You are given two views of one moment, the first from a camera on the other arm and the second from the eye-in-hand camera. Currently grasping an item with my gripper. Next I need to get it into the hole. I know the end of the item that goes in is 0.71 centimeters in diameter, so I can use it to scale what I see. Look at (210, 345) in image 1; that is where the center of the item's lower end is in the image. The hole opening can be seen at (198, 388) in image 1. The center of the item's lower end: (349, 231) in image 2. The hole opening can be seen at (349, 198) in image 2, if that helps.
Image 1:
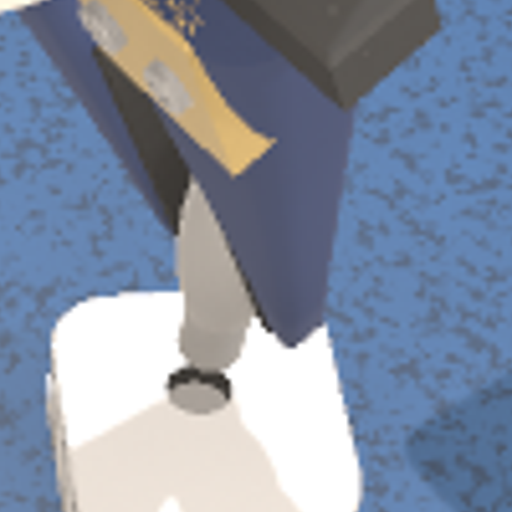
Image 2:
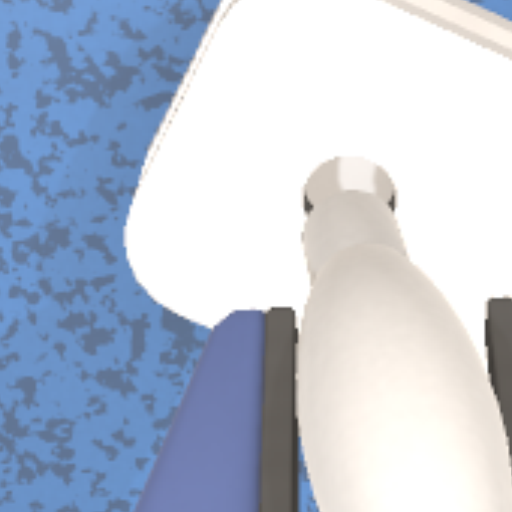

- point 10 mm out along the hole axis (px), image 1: (207, 323)
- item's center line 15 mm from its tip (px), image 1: (230, 259)
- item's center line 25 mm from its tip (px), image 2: (413, 475)
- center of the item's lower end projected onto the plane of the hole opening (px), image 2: (349, 189)
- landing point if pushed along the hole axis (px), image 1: (204, 386)

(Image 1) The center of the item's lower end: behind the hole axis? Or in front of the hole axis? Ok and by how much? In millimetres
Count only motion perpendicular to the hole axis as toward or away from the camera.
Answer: behind, 0.5 mm

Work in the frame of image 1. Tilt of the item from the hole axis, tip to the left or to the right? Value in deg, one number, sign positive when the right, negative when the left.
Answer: -3

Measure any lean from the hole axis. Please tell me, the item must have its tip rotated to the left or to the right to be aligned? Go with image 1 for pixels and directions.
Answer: To the right.

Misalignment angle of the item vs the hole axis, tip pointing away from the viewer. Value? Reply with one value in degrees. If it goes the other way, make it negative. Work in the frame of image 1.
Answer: +8

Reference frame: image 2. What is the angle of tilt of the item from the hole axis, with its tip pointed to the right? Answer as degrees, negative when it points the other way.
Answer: -8

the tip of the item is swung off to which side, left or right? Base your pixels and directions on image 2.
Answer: left

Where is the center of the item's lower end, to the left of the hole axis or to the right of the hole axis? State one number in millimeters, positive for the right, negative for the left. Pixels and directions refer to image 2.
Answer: 0.0
